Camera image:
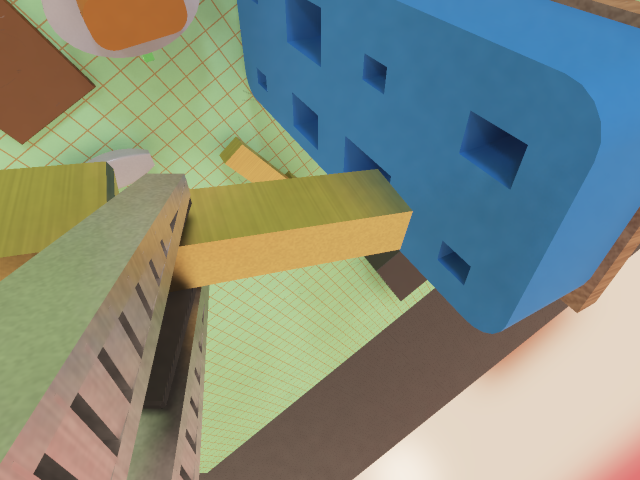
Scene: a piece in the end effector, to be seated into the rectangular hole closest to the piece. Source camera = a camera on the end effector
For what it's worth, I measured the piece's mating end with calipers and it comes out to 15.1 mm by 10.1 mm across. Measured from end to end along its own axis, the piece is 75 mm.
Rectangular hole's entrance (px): (490, 149)
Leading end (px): (388, 208)
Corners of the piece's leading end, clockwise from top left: (377, 168), (412, 211), (400, 249), (368, 206)
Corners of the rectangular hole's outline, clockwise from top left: (470, 110), (528, 144), (510, 189), (458, 153)
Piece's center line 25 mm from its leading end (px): (275, 224)
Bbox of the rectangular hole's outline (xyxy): [458, 110, 528, 189]
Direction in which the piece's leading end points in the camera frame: [0.93, -0.15, 0.34]
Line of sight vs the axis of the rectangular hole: 46°
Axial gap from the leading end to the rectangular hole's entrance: 26.3 mm
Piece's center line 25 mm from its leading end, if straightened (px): (281, 248)
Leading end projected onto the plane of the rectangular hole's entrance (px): (480, 173)

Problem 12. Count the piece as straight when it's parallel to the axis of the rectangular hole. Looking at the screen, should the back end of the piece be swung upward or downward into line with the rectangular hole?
downward

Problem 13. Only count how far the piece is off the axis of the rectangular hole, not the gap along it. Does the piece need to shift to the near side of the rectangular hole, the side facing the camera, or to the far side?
near

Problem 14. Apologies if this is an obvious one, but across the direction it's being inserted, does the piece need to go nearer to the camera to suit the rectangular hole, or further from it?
nearer

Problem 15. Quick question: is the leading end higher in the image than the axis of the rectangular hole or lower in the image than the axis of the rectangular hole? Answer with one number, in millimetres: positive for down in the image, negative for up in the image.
+4.3

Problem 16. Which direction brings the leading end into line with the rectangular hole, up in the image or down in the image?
Up
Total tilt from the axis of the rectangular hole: 11°
